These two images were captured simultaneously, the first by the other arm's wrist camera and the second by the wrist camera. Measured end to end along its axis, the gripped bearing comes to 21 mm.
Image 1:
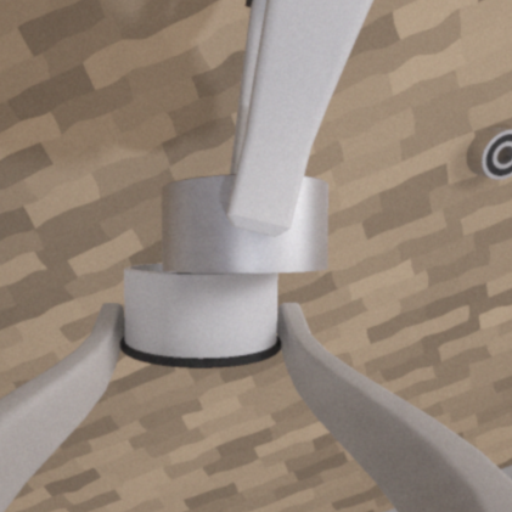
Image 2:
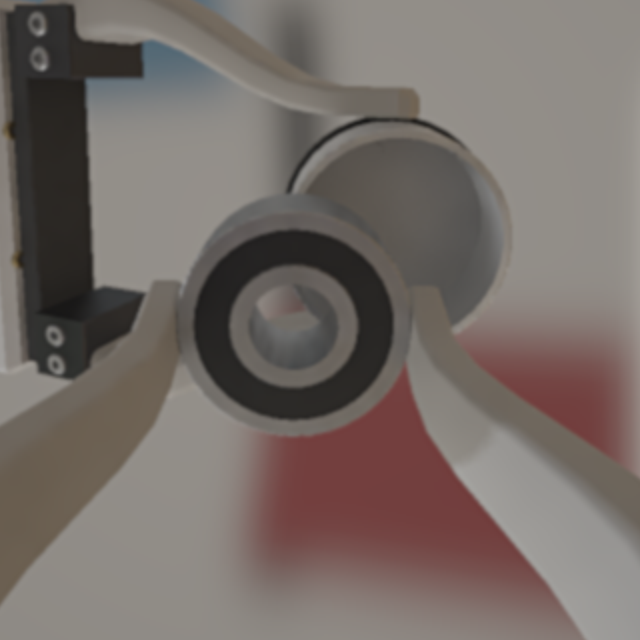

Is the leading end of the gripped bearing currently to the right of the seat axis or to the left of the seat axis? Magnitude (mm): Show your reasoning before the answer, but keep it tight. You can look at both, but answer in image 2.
Leading end at [294, 294], seat at [396, 243]
Gap along the axis ≈ 0.9 mm
Pushed straight in, it lands at [294, 293]
Its miss has a component of 107.2 px to the left
Scale that way ≈ 4.96 px/mm
Offset = 107.2 / 4.96 = 21.6 mm
Final answer: 21.6 mm left
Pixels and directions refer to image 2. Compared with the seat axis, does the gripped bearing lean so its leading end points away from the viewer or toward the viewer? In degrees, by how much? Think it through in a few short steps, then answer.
If it were straight, the gripped bearing would be seen about 17° from end-on
It's seen about 17° from end-on
Its rear end leans 17 - 17 = 0°
Final answer: 0°
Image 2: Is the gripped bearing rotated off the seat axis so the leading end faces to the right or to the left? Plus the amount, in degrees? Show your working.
Leading end at [294, 294]
20 mm back along its center line: [293, 326]
If it were straight, that would be at [289, 327]
The difference has a component of 3.9 px to the right
At about 5.67 px/mm, that's 3.9 / 5.67 = 0.7 mm
Its rear end leans asin(0.7 / 20) = 2° that way, so its leading end points to the left
Final answer: 2° left
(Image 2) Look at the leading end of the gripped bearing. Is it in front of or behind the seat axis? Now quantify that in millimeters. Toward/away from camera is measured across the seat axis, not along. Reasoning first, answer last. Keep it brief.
Image 2: leading end at [294, 294], seat at [396, 243]
Image 1: leading end at [243, 268], seat at [200, 266]
Let g be the gap along the axis, d the offset away from image 2's camera, and s the offset to the right in image 2
s ≈ -21.6 mm
In image 2 it looks 1.1 mm out along the axis: 0.25 g + 0.92 d + 0.29 s = 1.1
In image 1 it looks -0.5 mm out along the axis: 1.0 g + 0.01 d + 0.07 s = -0.5
Solving: g = 0.9 mm, d = 7.8 mm
Final answer: 7.8 mm behind
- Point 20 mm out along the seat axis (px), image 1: [200, 200]
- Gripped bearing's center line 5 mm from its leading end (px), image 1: [243, 249]
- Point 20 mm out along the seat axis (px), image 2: [408, 270]
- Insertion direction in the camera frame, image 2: [0.04, -0.22, 0.97]
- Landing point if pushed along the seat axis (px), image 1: [243, 272]
